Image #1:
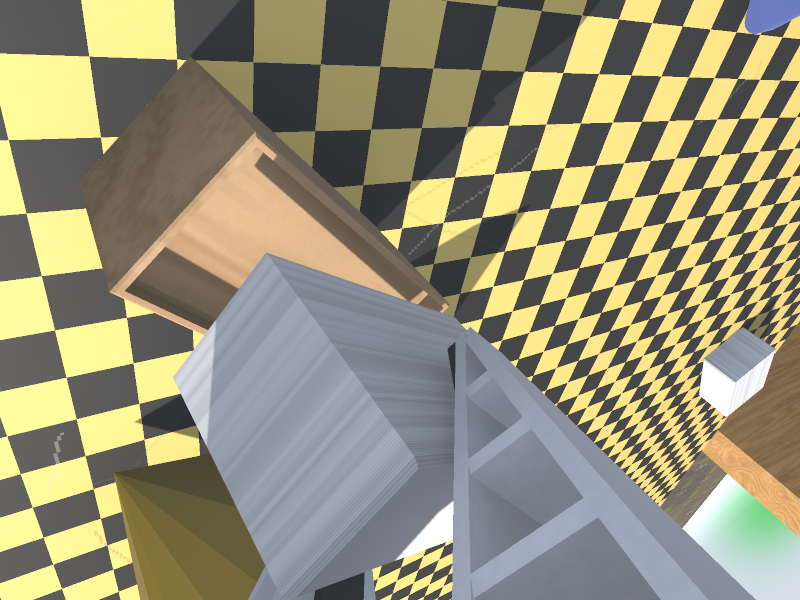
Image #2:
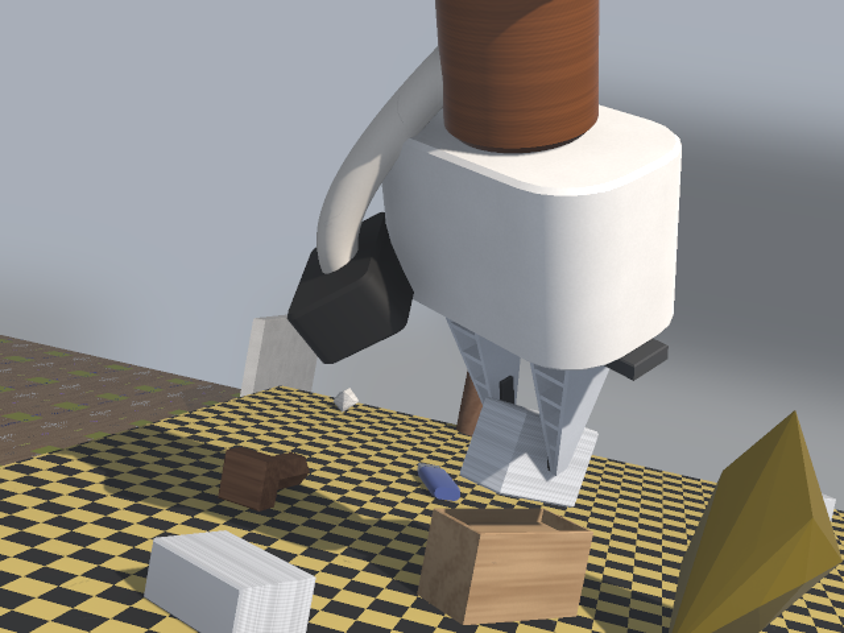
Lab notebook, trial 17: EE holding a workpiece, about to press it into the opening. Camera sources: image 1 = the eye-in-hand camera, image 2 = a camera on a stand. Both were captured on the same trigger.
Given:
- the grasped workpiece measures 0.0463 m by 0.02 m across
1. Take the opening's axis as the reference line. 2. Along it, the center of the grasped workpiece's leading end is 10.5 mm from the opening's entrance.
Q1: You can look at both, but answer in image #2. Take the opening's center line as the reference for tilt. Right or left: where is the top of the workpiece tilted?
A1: right
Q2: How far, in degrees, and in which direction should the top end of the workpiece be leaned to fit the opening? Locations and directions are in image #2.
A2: 8° to the left
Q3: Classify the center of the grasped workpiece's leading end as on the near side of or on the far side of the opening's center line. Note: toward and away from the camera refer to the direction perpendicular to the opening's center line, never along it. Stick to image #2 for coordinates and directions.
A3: Near side
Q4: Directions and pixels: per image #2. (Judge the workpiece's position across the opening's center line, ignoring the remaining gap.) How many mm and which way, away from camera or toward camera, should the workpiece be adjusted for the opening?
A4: 1 mm away from the camera.
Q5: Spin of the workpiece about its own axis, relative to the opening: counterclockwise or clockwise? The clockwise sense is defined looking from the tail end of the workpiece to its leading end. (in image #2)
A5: Counterclockwise
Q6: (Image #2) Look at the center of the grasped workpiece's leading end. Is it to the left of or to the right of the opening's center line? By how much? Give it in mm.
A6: Left, 1 mm
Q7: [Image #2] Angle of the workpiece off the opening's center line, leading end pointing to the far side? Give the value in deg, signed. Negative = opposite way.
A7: -6
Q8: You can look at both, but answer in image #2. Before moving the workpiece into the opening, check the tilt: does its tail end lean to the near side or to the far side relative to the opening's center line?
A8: Far side
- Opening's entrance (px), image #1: (316, 301)
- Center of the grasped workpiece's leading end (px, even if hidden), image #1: (338, 337)
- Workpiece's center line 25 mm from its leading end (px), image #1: (436, 470)
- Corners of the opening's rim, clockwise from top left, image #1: (256, 146), (443, 307), (353, 398), (124, 291)
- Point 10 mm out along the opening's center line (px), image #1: (341, 338)
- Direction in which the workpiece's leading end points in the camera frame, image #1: [-0.56, -0.65, 0.51]
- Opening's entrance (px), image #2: (514, 519)
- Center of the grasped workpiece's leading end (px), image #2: (517, 492)
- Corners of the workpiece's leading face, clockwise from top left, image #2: (461, 476), (533, 491), (570, 507), (498, 494)
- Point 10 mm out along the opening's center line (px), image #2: (519, 493)
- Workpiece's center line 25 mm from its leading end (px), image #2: (539, 428)
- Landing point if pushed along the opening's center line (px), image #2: (512, 519)
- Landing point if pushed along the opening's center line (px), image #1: (311, 298)
